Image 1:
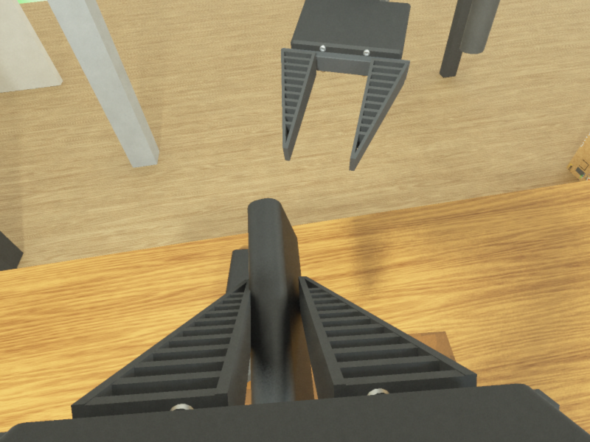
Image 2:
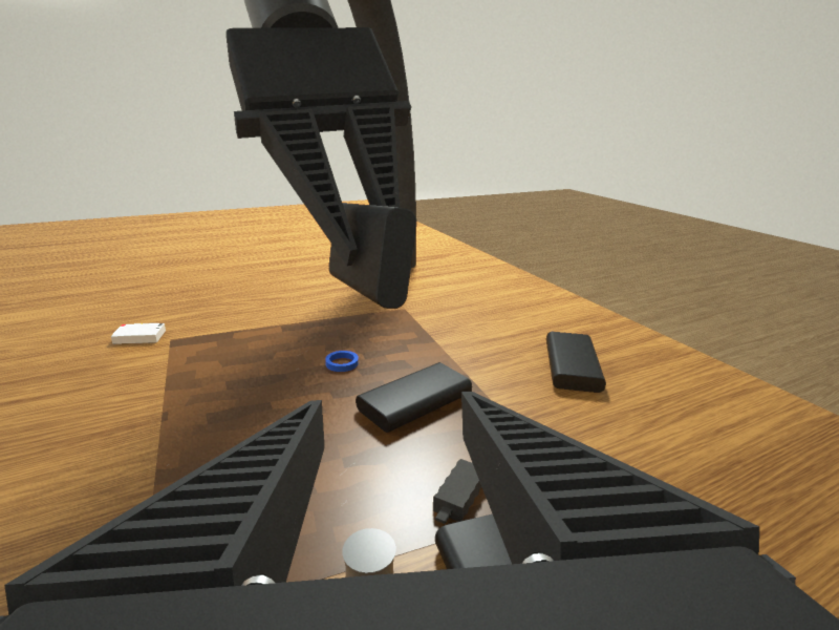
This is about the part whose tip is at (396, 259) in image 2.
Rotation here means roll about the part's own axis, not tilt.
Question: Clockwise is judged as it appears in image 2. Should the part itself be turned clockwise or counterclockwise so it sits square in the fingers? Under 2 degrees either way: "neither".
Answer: counterclockwise
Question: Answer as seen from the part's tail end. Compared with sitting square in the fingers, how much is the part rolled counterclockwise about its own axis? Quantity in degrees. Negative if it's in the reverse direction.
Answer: +14.9
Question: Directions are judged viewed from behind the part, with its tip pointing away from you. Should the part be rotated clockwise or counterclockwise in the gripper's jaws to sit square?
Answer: clockwise
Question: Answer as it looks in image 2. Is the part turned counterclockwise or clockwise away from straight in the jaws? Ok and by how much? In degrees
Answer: clockwise, 14.9 degrees
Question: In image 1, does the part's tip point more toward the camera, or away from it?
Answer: away
